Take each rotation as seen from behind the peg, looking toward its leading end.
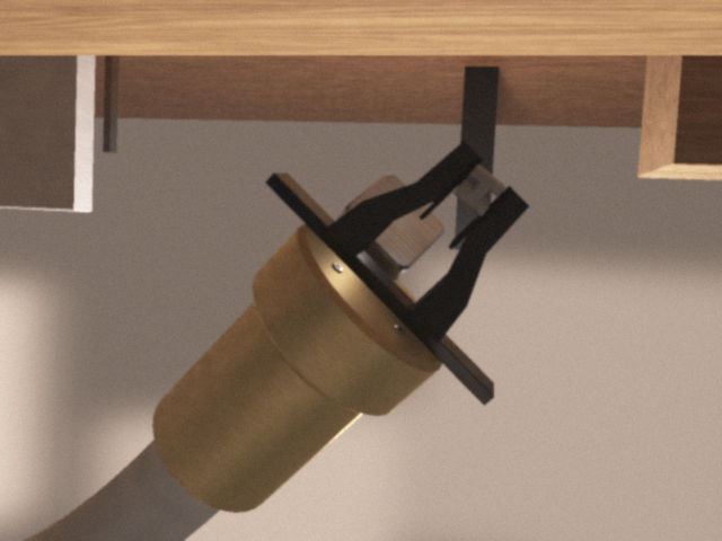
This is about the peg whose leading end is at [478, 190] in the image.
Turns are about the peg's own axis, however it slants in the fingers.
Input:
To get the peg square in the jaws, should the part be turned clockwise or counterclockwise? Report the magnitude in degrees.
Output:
5° counterclockwise
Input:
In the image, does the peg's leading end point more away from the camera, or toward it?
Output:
Toward
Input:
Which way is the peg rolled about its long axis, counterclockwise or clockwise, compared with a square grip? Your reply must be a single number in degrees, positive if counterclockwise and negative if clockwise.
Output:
-5
